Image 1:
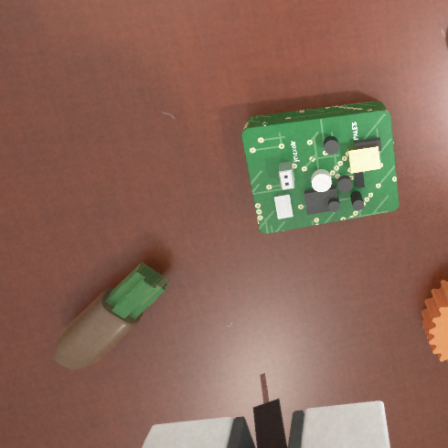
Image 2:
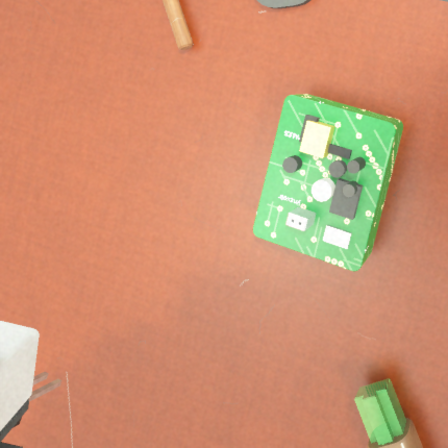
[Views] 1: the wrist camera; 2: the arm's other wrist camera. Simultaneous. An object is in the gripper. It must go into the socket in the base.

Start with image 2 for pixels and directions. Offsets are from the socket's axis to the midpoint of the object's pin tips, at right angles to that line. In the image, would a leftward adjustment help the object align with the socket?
No
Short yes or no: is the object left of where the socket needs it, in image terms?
Yes
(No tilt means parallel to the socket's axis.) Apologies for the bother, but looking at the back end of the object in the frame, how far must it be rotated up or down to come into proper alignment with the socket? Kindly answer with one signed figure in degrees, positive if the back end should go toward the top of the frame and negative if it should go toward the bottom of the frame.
-9.0°
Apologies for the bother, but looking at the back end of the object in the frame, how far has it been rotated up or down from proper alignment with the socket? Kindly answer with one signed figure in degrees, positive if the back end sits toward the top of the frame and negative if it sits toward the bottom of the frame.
+9.0°
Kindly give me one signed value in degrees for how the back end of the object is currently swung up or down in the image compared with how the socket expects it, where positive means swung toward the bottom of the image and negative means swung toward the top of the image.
-9.0°
